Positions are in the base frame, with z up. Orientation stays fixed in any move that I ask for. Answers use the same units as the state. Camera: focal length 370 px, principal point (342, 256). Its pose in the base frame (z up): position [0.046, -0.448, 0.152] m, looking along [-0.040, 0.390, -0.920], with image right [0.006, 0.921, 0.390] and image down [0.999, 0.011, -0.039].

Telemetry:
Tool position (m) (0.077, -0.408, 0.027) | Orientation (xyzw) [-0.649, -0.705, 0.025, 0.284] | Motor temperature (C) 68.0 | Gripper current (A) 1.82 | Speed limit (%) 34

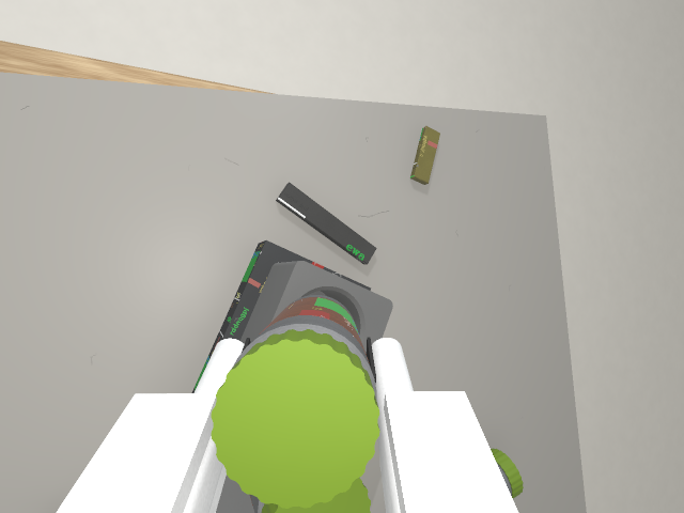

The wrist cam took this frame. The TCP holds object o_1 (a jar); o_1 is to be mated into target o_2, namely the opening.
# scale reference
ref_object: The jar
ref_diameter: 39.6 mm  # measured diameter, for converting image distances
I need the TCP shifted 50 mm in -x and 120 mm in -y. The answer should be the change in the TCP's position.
(-0.050, -0.120, 0.000)

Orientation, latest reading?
[-0.649, -0.705, 0.025, 0.284]
